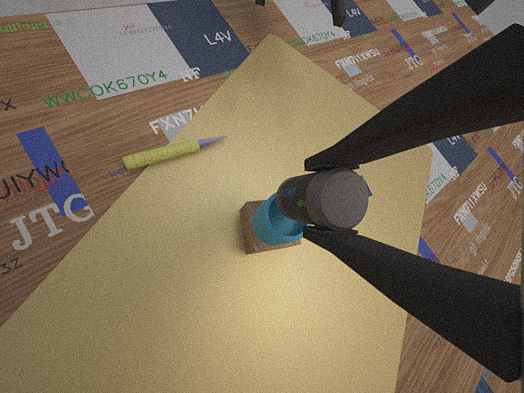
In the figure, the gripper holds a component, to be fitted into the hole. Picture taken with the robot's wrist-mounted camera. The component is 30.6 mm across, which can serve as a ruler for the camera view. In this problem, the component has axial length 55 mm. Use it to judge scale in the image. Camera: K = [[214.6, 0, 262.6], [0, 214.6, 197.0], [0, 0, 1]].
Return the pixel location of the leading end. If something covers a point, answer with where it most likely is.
(294, 198)

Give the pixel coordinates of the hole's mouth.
(288, 214)

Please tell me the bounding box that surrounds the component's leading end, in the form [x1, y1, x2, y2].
[277, 179, 311, 216]

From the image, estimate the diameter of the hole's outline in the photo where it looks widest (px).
43 px

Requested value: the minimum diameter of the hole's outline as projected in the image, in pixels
38 px

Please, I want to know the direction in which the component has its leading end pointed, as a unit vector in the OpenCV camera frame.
[-0.29, -0.01, 0.96]

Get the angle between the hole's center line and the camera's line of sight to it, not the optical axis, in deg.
28.0°

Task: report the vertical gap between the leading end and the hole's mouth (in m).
0.008 m

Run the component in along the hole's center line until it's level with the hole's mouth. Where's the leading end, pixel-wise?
(290, 201)

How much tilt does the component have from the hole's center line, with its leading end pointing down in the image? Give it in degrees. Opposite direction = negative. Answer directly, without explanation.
-18.1

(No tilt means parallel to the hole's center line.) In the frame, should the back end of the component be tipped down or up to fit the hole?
up

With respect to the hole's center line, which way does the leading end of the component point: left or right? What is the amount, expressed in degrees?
left, 0.4°

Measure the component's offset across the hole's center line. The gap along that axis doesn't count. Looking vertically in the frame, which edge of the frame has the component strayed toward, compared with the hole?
The top edge
